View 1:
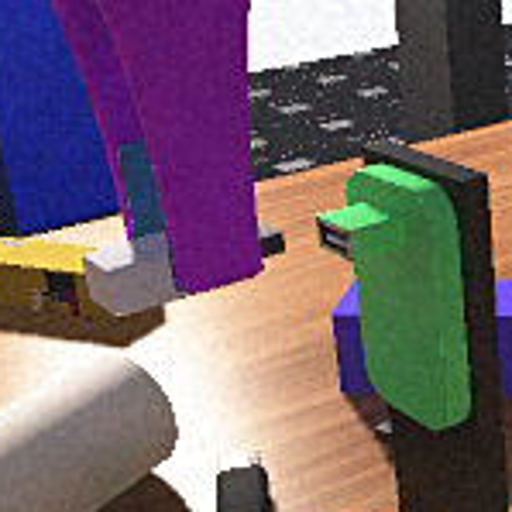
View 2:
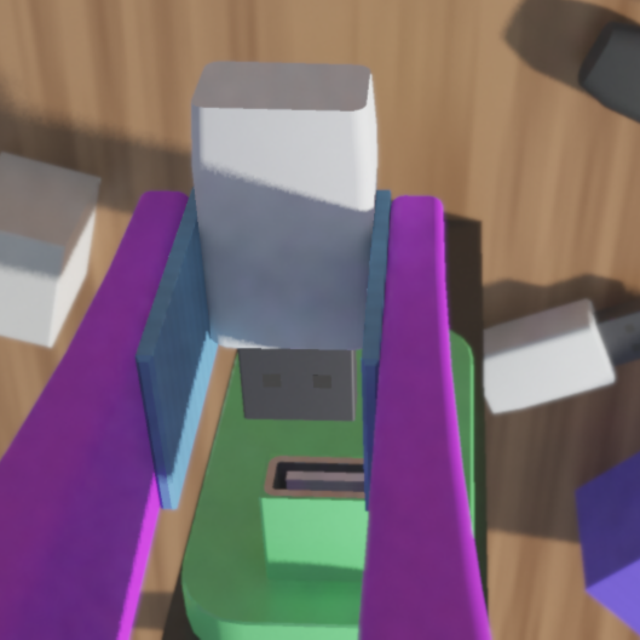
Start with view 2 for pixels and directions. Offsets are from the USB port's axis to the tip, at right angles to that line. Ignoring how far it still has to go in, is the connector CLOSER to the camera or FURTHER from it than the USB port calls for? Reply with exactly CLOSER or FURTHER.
CLOSER

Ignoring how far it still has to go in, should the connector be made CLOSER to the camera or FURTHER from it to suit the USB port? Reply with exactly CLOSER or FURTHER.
FURTHER

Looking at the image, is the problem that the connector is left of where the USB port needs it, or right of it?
It's left of it.

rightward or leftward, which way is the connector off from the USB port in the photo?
leftward

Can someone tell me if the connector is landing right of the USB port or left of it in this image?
It's landing left of it.
